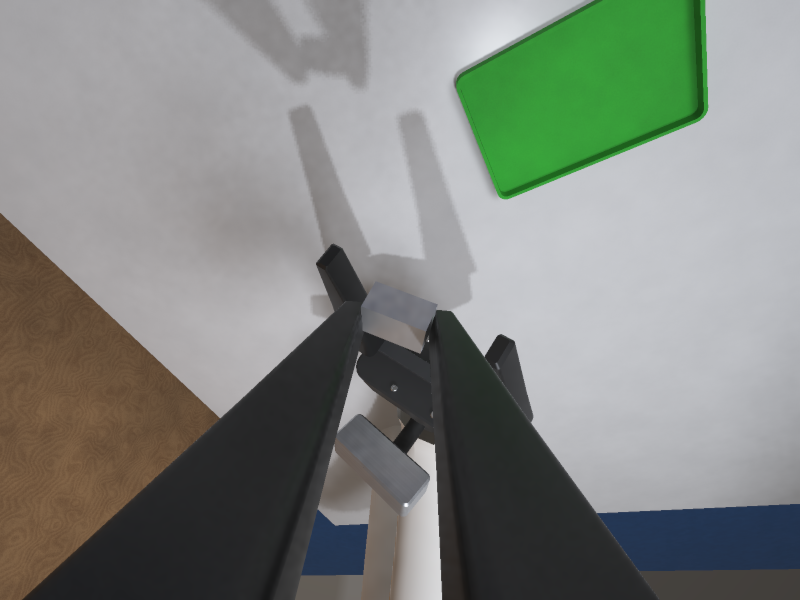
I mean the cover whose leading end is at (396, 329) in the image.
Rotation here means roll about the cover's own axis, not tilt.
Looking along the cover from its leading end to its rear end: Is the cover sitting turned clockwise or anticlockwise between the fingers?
anticlockwise
